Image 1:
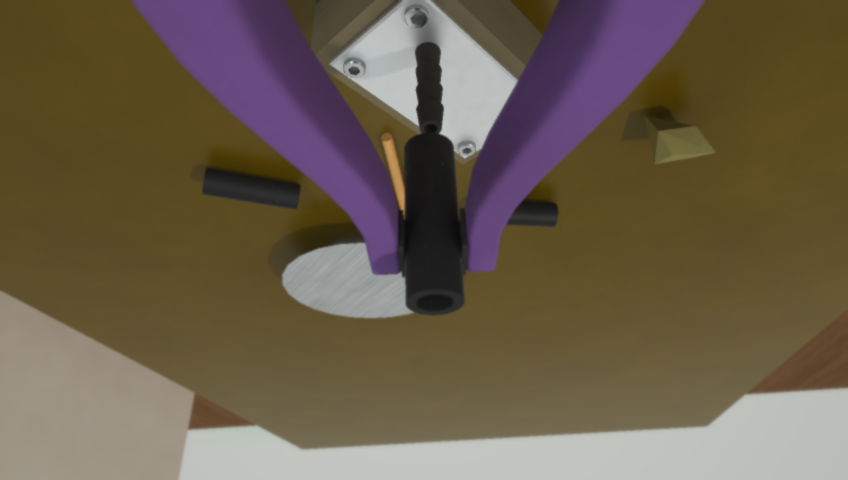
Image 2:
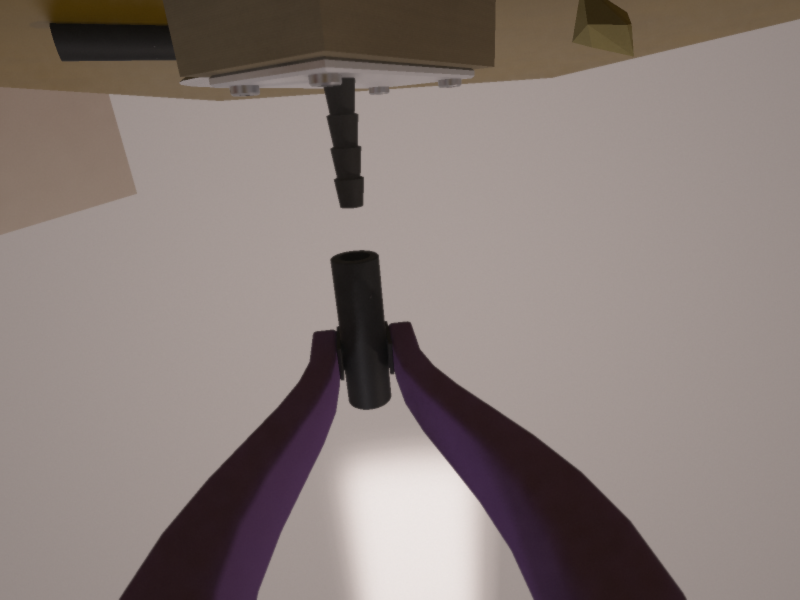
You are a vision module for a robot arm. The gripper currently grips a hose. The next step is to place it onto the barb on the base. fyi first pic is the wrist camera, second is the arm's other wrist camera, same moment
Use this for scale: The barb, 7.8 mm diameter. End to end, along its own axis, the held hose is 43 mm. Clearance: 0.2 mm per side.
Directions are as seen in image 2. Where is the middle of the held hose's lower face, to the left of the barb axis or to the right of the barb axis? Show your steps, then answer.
Leading end at [354, 256], barb at [351, 206]
Gap along the axis ≈ 11.9 mm
Pushed straight on, it lands at [349, 210]
Its miss has a component of 2.7 px left
Scale that way ≈ 3.92 px/mm
Offset = 2.7 / 3.92 = 0.7 mm
Answer: Left
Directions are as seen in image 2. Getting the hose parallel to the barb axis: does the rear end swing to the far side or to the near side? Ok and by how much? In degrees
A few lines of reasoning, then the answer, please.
Leading end at [354, 256]
30 mm back along its center line: [365, 357]
If it were straight, that would be at [365, 356]
The difference has a component of 1.3 px to the near side
At about 1.74 px/mm, that's 1.3 / 1.74 = 0.7 mm
Its rear end leans asin(0.7 / 30) = 1° that way, so its leading end points to the far side
Answer: 1 degree to the far side
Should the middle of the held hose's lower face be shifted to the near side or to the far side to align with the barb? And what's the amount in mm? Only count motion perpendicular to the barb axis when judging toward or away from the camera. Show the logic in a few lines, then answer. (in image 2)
Image 2: leading end at [354, 256], barb at [351, 206]
Image 1: leading end at [428, 148], barb at [430, 128]
Let g be the gap along the axis, d the offset away from image 2's camera, and s the offset to the right in image 2
s ≈ -0.7 mm
In image 2 it looks 12.8 mm out along the axis: 0.98 g - 0.18 d = 12.8
In image 1 it looks 5.0 mm out along the axis: 0.75 g + 0.66 d = 5.0
Solving: g = 12.0 mm, d = -6.0 mm
Answer: 6.0 mm to the far side
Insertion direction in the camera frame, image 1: [-0.02, -0.86, 0.51]
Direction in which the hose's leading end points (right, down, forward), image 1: [-0.03, -0.85, 0.53]
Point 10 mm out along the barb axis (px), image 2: [355, 243]
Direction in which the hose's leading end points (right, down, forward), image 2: [-0.07, -0.93, -0.36]
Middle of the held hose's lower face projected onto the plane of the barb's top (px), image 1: [427, 113]
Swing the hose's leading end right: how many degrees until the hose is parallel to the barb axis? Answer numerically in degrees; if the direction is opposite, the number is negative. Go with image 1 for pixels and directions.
0
